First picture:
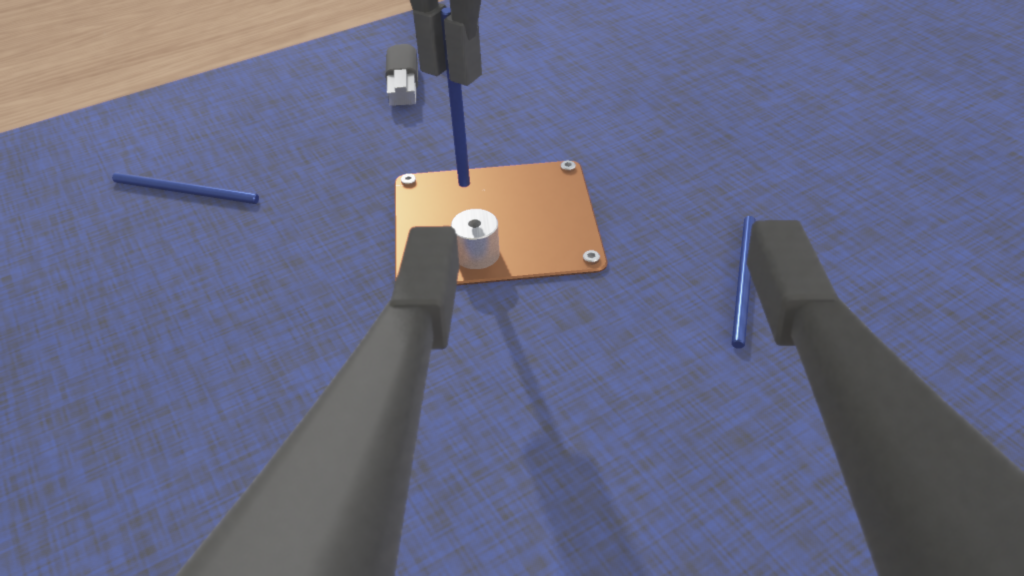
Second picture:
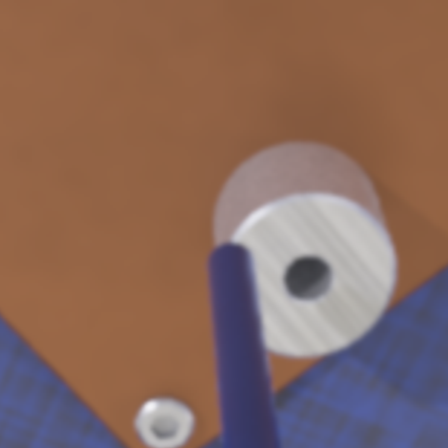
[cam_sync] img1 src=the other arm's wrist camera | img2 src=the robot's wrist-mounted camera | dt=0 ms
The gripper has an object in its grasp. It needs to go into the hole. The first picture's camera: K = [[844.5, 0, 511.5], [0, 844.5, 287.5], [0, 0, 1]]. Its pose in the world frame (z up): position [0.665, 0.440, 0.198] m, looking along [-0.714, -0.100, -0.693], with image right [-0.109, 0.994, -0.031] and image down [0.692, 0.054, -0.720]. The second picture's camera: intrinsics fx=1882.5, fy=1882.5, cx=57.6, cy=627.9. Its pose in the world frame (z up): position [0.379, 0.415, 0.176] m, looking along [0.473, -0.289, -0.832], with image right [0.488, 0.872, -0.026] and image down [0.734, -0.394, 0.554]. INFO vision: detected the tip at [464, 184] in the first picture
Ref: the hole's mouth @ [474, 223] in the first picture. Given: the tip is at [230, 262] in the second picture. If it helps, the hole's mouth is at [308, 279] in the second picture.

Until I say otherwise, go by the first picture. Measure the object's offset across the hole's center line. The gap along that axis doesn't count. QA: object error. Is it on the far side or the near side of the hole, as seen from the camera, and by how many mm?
Far side, 9 mm
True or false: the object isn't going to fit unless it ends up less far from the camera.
True
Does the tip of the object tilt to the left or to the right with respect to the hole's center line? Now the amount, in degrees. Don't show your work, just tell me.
Right, 1°
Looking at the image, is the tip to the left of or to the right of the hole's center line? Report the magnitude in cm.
Left, 0.2 cm
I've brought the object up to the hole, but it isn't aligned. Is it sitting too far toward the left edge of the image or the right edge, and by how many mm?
The left edge, 2 mm
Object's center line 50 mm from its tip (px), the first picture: [451, 49]
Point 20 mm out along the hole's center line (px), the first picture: [470, 175]
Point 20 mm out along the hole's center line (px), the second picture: [328, 377]
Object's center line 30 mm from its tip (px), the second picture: [249, 429]
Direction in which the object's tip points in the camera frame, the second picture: [0.03, -0.56, 0.83]
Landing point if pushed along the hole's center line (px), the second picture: [225, 220]
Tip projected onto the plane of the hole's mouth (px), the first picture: [466, 206]
